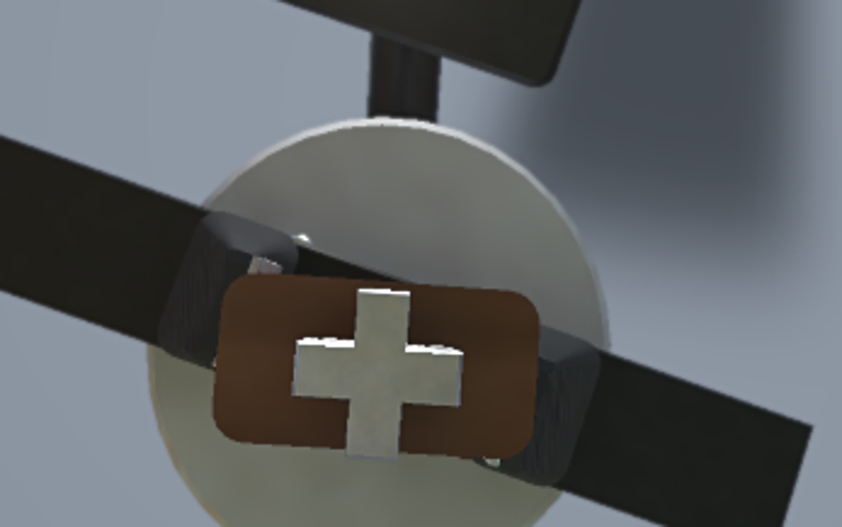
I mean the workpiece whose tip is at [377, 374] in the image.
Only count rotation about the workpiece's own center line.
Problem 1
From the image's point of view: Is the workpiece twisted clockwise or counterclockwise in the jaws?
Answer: Counterclockwise
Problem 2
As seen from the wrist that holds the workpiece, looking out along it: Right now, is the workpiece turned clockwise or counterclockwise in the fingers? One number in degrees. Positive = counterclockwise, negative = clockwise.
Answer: -15
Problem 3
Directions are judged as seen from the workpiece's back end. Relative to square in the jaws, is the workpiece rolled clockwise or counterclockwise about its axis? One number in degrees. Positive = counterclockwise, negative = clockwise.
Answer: -15
